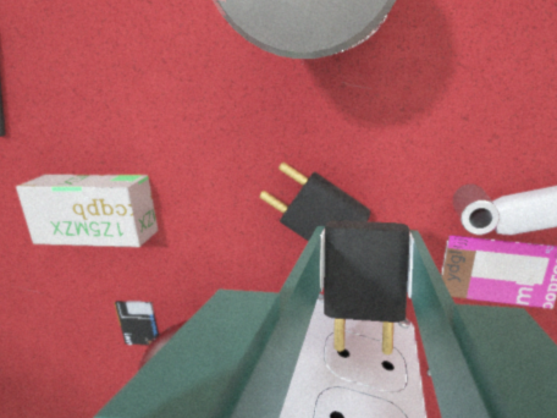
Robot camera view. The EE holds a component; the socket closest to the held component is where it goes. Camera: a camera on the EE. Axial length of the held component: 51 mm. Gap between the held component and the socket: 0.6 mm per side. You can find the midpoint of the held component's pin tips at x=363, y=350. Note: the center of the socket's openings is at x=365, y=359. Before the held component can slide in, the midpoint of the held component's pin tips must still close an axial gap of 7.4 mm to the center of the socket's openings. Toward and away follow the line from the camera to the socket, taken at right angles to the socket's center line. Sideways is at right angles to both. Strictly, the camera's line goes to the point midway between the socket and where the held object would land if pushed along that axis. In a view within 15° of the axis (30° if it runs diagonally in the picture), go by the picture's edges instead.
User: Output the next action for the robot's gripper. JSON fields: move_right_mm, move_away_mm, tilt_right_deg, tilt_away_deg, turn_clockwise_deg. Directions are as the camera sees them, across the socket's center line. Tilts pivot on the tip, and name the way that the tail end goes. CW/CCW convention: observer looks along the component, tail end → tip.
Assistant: {"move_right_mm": 2.1, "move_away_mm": 4.9, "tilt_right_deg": 17, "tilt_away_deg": -9, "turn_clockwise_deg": -1}
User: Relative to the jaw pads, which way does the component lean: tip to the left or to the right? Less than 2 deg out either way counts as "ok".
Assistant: ok
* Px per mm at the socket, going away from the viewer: 1.6
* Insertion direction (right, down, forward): [-0.24, 0.90, 0.36]
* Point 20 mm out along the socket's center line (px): x=379, y=321
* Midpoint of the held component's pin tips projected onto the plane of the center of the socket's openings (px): x=357, y=364
